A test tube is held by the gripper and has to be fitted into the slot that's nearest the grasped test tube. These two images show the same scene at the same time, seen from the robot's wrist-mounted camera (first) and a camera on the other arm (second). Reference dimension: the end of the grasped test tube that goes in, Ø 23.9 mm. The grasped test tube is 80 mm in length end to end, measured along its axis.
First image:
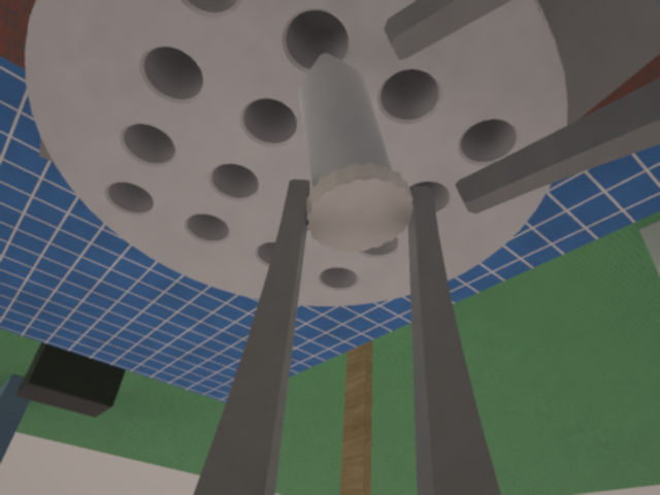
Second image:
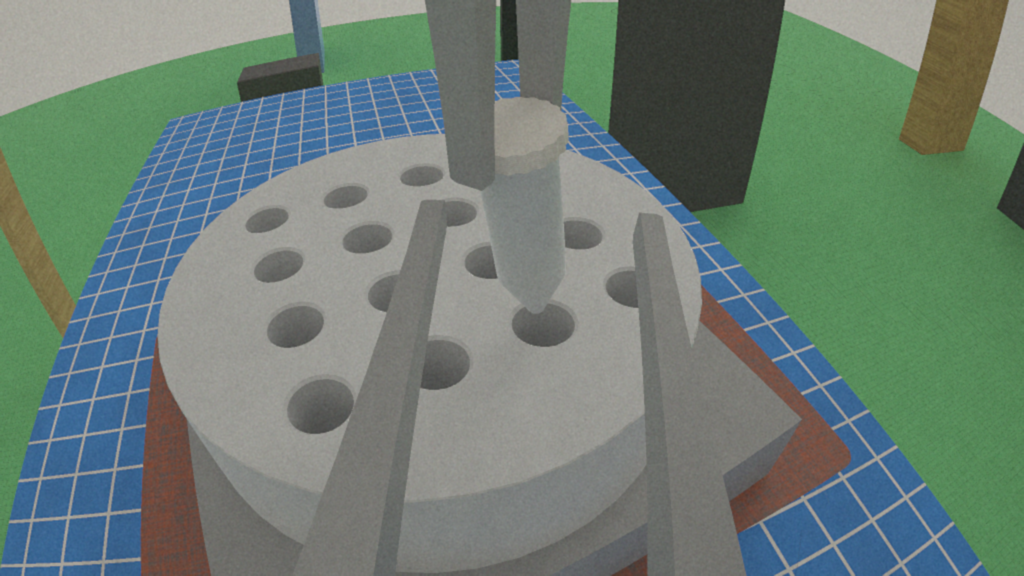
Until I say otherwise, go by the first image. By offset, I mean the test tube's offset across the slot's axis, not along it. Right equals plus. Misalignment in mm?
4.1 mm

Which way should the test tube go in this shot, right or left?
It should go left.

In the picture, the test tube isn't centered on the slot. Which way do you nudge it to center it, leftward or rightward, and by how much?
Leftward, 4.1 mm

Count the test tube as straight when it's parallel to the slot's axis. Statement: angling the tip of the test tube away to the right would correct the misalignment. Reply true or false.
true
